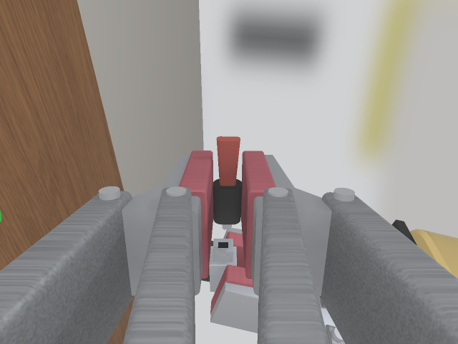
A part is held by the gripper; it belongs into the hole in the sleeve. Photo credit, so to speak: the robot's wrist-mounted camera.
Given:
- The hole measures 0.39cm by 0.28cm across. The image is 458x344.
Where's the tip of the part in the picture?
(226, 228)
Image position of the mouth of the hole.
(223, 245)
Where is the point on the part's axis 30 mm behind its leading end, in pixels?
(228, 162)
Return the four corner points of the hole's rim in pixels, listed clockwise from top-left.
(218, 242), (228, 242), (228, 248), (218, 248)
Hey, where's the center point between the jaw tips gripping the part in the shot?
(227, 185)
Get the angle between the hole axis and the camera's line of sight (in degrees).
40°
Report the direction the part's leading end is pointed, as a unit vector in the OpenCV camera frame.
[-0.02, 0.81, 0.59]
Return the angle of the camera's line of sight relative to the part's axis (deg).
45°
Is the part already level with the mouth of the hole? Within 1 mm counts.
no
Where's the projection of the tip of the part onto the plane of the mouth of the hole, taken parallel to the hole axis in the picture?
(226, 239)
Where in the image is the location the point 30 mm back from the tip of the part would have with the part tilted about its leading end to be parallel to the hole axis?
(227, 163)
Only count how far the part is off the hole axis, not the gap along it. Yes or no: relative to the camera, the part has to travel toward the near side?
Yes
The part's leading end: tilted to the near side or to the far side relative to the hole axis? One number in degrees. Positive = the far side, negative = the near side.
-2
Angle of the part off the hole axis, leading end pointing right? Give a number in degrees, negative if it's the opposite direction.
0
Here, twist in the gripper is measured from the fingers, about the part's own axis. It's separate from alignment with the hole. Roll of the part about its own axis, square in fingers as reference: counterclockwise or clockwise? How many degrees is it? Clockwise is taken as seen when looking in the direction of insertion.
Unclear from this view: probably between 6° clockwise and 27° counterclockwise. I'd look again from closer, or from another side.
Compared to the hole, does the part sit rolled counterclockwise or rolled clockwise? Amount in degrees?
Unclear from this view: probably between 9° clockwise and 24° counterclockwise. A closer look or another angle would help.
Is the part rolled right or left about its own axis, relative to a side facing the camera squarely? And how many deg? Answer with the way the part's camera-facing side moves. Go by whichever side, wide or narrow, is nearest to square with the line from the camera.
Hard to tell from this view: somewhere between 23° left and 10° right. A closer look or another angle would help.
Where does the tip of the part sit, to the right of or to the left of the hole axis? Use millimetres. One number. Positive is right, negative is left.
1.4
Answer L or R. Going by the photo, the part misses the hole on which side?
R
